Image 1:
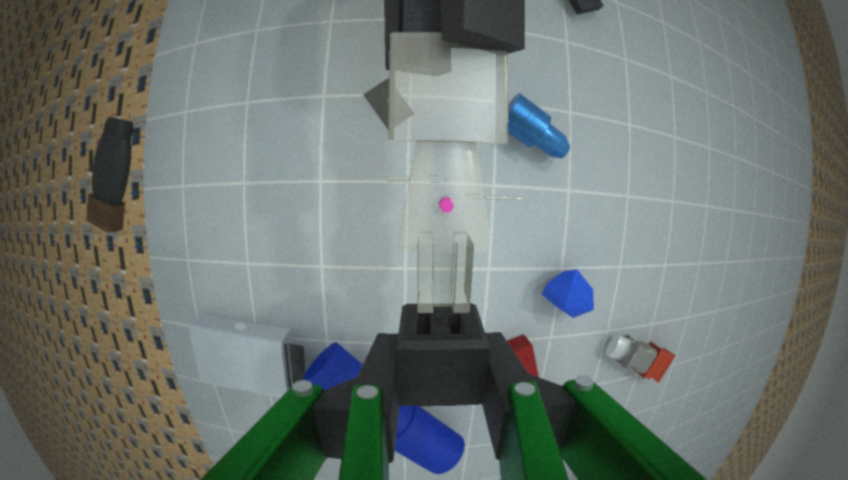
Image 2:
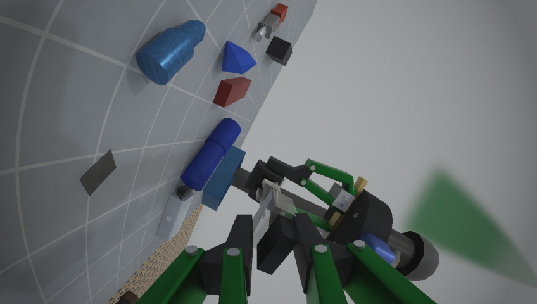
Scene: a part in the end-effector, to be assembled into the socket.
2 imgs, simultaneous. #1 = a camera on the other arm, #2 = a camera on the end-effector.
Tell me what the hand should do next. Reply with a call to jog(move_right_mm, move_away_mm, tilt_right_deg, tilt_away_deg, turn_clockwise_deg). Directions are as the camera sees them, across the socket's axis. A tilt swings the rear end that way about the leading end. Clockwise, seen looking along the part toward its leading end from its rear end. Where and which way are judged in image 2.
jog(-1.8, -0.7, -1, 0, 0)

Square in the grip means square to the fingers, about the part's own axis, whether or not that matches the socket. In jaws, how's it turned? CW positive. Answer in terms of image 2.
+31°

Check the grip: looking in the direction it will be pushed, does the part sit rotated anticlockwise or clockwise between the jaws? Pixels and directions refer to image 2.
It sits rotated clockwise between the jaws.
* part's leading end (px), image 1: (442, 302)
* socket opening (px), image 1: (439, 321)
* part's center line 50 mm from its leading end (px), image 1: (447, 109)
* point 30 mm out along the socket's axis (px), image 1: (441, 218)
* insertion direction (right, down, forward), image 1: [0.00, 0.97, 0.25]
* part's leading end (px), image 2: (267, 188)
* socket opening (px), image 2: (265, 185)
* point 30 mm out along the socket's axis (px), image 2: (266, 198)
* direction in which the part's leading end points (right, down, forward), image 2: [-0.05, -0.15, 0.99]
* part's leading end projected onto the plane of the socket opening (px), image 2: (267, 185)
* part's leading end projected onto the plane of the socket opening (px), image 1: (441, 324)

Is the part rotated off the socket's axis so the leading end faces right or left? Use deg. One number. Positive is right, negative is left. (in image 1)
-1
